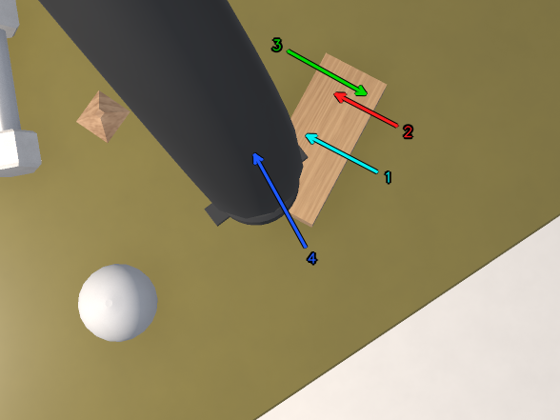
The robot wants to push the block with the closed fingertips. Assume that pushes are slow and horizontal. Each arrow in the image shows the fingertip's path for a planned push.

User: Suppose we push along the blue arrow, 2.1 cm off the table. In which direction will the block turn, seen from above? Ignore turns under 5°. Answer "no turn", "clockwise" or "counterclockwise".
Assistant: clockwise

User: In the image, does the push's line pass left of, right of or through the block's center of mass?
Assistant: Left of it

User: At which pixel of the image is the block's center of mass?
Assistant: [318, 141]

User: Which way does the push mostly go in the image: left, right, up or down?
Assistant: up
